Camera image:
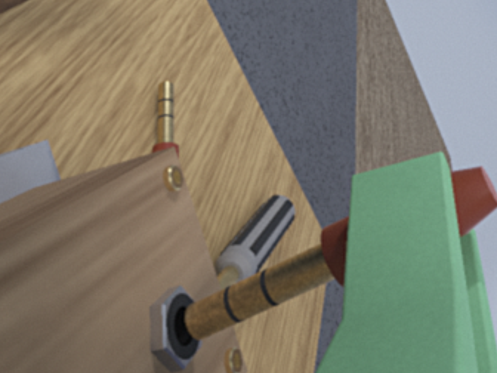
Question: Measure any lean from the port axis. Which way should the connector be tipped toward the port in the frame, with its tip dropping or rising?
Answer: rising

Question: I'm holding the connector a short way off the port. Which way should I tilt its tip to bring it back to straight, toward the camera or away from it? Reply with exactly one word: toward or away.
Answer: toward

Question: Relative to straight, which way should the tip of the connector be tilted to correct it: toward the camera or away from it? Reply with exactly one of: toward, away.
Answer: toward
